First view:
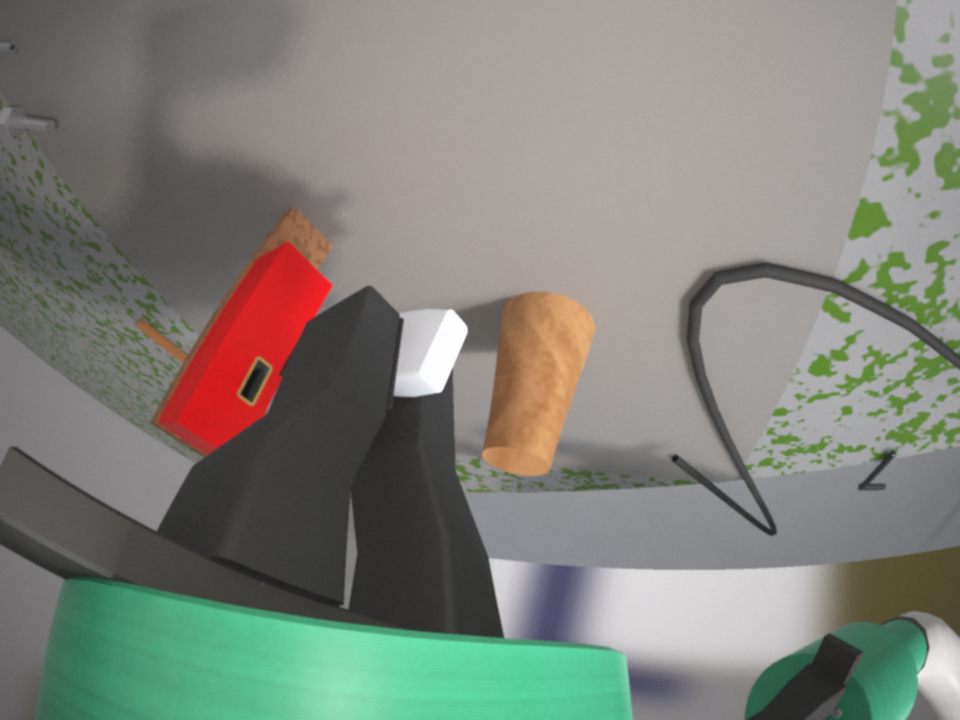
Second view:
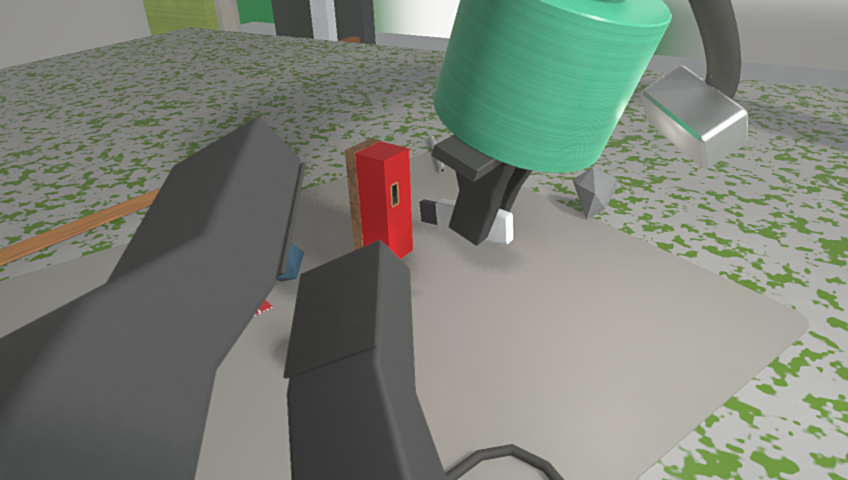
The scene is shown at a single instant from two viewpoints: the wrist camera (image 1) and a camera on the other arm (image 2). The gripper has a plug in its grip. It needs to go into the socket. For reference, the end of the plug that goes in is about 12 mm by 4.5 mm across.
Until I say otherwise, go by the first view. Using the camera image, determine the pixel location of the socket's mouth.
(255, 381)
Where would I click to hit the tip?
(294, 360)
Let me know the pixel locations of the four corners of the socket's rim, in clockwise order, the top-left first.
(258, 359), (270, 368), (252, 403), (239, 394)
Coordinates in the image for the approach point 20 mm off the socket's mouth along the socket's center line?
(290, 375)
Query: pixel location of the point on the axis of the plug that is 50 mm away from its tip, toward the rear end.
(429, 351)
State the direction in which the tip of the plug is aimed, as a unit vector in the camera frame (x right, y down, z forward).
[-0.79, 0.03, 0.62]
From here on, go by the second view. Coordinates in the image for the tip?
(422, 210)
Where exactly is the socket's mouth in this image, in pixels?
(394, 194)
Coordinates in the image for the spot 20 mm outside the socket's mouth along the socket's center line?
(423, 203)
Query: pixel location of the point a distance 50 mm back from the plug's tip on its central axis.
(502, 227)
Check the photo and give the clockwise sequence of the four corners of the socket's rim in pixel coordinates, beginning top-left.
(391, 186), (396, 183), (397, 202), (392, 206)
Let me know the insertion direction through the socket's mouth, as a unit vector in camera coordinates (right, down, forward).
[-0.81, -0.28, 0.52]
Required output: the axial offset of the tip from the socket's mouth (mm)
18.8 mm
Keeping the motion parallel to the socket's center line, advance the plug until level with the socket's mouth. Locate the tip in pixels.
(395, 201)
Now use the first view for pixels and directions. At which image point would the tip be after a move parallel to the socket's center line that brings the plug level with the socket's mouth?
(261, 367)
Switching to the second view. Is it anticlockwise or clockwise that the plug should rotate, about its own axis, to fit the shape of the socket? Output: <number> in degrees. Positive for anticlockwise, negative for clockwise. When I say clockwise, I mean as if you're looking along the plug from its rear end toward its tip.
0
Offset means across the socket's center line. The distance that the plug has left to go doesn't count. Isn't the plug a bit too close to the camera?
No
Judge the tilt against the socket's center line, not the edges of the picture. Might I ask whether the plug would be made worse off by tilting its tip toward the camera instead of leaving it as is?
No
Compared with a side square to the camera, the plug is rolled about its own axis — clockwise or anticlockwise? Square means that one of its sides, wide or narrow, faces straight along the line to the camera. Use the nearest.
anticlockwise
